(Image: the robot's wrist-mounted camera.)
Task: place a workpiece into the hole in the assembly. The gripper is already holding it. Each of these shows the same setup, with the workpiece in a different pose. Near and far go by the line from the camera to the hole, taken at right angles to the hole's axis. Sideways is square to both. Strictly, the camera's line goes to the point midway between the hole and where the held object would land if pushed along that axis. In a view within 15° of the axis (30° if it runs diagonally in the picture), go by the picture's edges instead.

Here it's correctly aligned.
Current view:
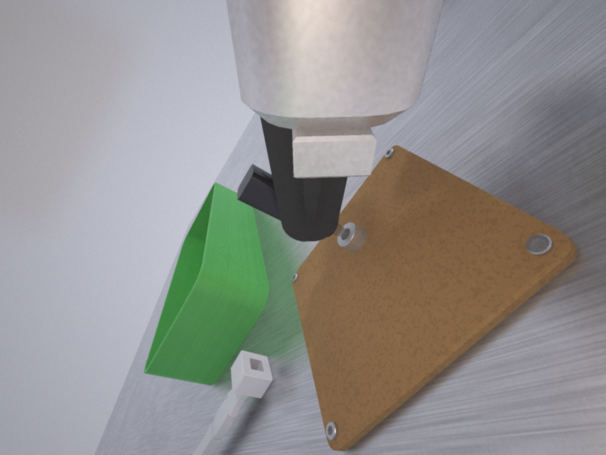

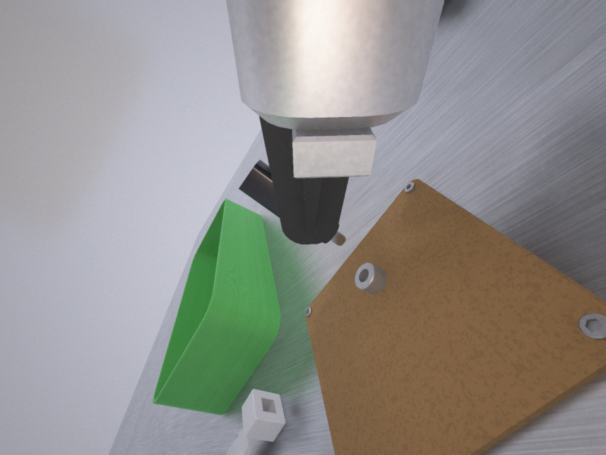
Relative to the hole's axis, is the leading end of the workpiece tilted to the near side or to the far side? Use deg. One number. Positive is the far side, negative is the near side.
-10
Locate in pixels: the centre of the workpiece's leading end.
[343, 242]

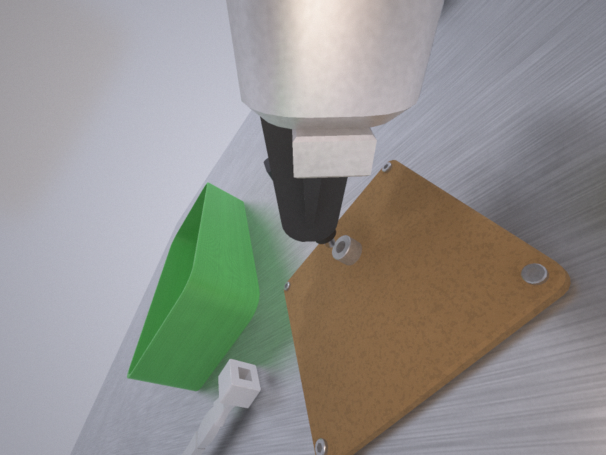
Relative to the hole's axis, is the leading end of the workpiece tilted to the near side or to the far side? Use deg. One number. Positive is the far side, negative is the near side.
+13
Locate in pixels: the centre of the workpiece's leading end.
[330, 244]

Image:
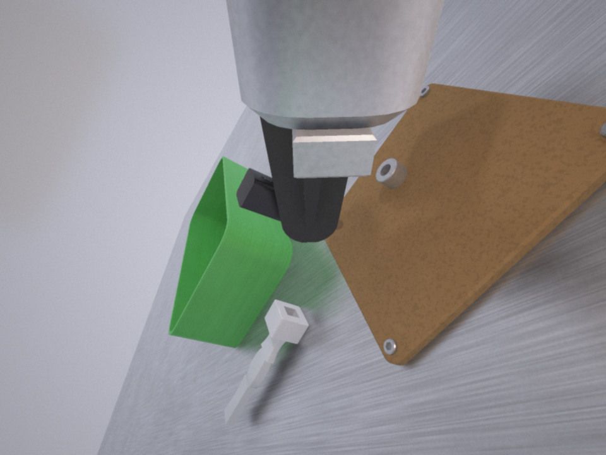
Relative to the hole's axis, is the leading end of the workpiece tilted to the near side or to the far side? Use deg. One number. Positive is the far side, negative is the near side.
+6
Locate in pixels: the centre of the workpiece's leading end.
[340, 225]

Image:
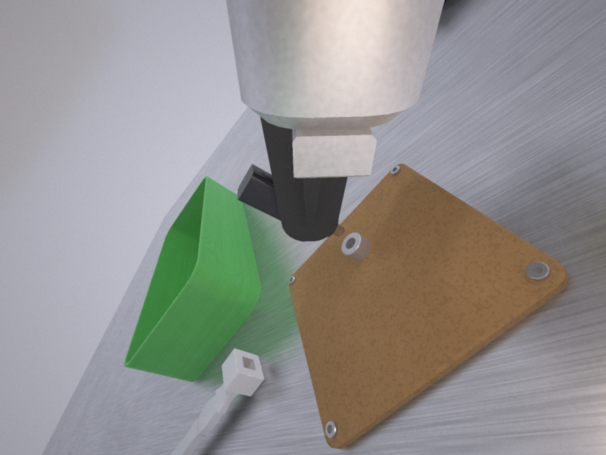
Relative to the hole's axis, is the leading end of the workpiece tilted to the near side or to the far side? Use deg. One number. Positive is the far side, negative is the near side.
-4
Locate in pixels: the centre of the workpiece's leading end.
[342, 232]

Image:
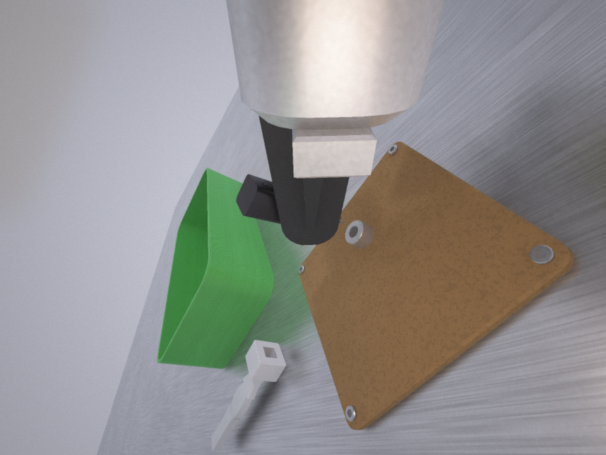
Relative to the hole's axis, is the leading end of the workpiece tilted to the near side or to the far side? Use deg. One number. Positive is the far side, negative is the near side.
+9
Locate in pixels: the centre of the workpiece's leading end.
[338, 220]
